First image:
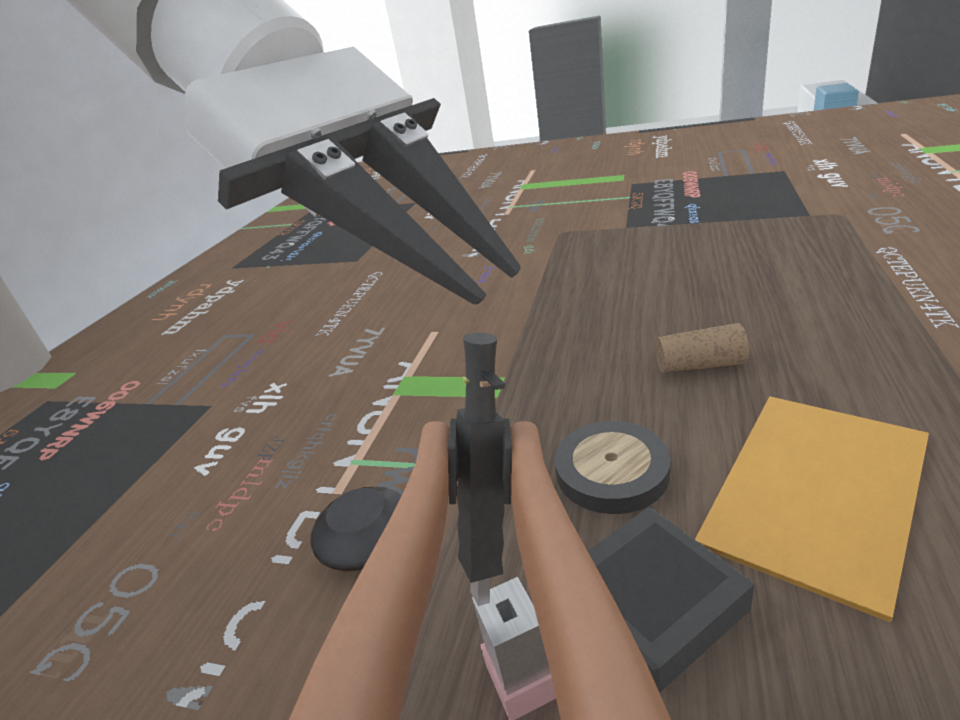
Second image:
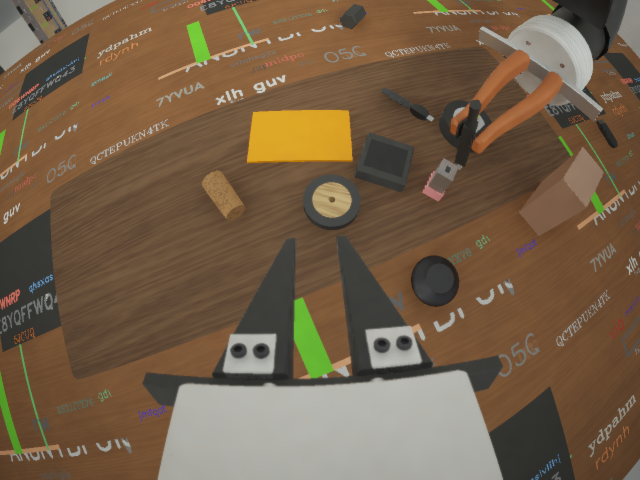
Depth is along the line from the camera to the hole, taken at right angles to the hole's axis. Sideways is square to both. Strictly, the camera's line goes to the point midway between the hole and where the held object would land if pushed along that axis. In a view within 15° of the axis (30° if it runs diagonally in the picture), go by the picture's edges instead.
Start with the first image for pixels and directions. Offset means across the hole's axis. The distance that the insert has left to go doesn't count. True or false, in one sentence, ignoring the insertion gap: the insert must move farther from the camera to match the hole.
True, it must move farther from the camera.
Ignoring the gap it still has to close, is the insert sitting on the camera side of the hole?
Yes
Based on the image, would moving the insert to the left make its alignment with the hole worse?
Yes
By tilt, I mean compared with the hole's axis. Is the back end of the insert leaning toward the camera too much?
No
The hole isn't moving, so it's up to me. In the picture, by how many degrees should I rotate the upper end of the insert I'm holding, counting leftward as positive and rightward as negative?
11°
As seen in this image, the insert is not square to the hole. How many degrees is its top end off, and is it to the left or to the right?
11 degrees, to the right
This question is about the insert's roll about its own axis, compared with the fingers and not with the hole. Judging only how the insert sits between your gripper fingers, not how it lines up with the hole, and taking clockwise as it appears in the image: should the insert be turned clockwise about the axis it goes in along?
Yes
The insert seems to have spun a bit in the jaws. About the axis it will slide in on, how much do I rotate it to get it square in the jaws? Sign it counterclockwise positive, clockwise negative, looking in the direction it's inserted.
-21°
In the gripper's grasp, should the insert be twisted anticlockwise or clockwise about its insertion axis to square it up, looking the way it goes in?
Clockwise
